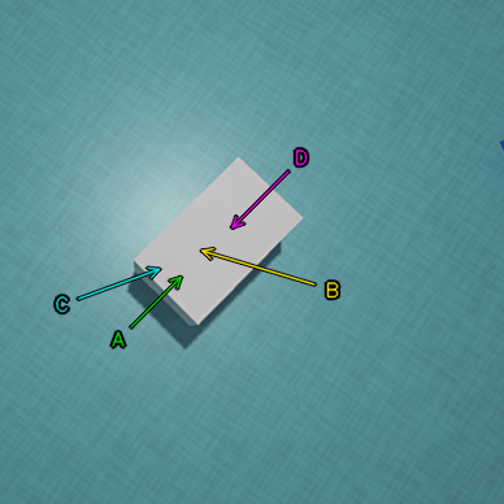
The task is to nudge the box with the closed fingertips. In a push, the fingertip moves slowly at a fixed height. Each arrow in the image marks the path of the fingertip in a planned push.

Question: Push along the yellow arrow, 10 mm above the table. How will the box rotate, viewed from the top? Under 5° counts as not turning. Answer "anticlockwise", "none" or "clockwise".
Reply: none
